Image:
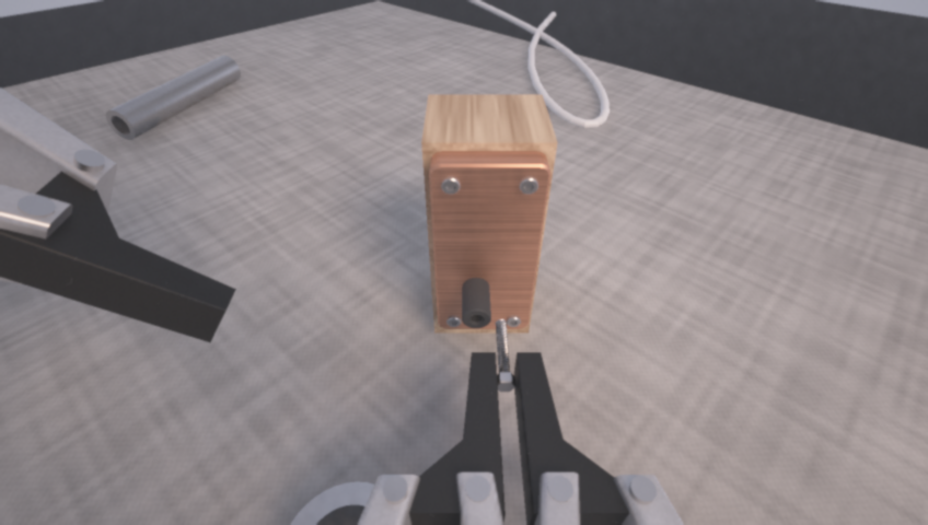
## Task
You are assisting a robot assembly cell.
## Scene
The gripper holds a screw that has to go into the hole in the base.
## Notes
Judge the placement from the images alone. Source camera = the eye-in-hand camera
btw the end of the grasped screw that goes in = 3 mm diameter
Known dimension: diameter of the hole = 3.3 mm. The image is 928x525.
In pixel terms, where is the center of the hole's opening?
(476, 320)
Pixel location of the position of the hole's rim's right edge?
(482, 319)
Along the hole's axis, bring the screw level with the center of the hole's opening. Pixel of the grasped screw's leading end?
(499, 308)
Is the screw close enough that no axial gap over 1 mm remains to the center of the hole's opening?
No
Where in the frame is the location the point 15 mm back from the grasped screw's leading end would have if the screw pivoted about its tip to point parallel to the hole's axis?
(504, 369)
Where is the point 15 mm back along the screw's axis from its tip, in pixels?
(504, 369)
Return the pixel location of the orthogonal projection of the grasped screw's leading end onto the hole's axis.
(477, 334)
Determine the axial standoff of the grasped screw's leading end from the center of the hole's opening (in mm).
5.4
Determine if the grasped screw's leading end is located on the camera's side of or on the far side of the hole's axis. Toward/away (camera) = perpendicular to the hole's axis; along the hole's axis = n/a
Camera's side
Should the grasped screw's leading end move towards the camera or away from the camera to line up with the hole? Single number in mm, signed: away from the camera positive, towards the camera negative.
+4.8
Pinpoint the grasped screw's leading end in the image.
(500, 322)
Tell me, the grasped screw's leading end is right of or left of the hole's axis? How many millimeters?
6.7 mm right
